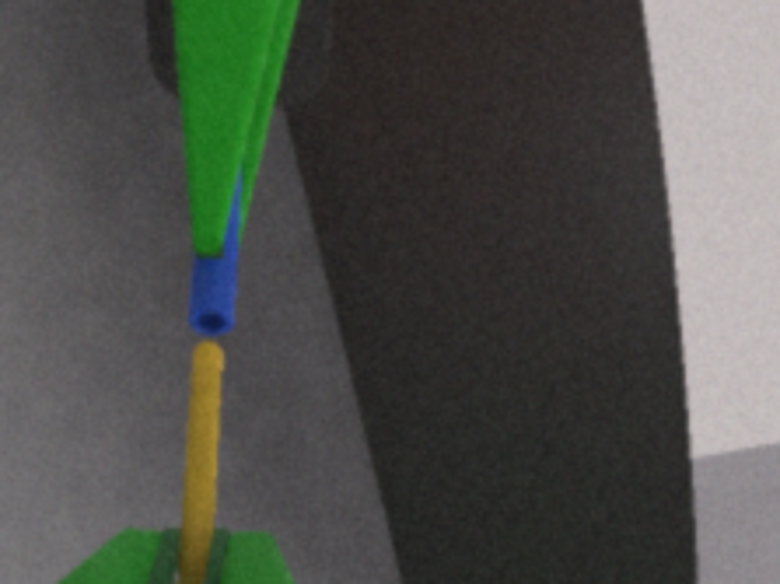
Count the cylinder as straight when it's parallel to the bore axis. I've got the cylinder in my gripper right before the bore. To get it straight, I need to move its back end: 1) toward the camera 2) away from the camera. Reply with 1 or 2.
2
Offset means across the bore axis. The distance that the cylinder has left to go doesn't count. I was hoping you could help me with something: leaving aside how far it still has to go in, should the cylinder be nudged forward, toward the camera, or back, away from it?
back
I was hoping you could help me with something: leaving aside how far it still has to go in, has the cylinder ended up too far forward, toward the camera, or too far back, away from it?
forward
